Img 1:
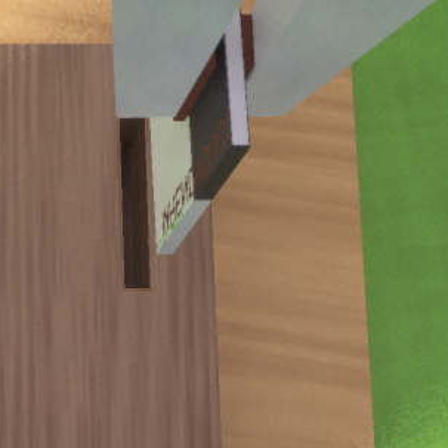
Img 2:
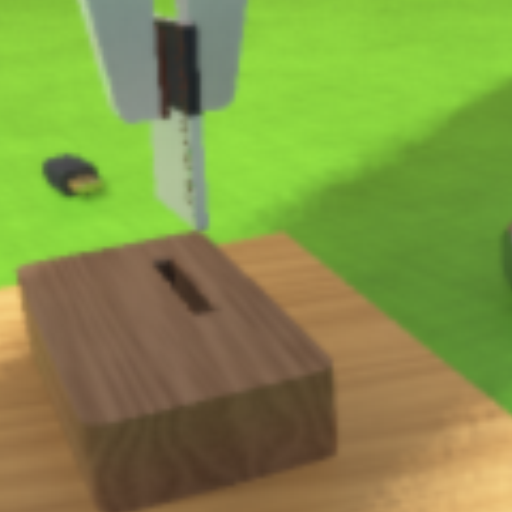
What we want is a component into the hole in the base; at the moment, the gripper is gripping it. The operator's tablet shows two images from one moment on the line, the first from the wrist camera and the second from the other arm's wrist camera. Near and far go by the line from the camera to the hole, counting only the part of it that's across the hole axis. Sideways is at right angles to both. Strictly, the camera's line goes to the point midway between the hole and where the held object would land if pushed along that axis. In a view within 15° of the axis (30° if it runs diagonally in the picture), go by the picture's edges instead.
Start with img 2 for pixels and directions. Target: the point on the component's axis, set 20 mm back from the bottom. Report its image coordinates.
(172, 93)
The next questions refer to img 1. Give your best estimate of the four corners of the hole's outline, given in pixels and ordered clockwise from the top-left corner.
(120, 116), (145, 116), (151, 287), (125, 287)
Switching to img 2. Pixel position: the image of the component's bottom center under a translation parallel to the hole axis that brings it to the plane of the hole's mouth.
(188, 282)
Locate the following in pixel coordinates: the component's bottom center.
(181, 212)
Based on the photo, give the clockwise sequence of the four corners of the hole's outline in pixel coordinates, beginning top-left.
(152, 260), (172, 256), (216, 308), (195, 313)
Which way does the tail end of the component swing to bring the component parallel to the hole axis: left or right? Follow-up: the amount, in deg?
1° left
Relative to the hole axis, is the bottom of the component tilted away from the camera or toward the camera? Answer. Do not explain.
Toward
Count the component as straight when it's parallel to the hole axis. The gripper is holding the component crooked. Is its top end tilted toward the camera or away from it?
away
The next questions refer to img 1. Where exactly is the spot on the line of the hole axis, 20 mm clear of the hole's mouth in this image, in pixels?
(164, 147)
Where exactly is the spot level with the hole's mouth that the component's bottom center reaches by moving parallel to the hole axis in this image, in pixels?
(142, 200)
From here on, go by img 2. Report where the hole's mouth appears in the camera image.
(182, 283)
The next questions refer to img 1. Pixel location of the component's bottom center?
(159, 168)
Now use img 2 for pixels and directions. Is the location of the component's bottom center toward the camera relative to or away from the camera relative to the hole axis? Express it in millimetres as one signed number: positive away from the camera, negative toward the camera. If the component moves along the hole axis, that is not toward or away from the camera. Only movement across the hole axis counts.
0
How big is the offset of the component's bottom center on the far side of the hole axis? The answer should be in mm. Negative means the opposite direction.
0
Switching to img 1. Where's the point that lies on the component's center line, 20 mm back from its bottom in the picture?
(201, 95)
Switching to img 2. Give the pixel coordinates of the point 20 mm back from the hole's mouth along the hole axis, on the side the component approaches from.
(171, 170)
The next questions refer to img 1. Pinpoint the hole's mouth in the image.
(135, 200)
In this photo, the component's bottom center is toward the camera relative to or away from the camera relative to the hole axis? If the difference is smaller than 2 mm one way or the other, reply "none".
none
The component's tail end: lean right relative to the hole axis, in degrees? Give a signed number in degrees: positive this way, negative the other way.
0
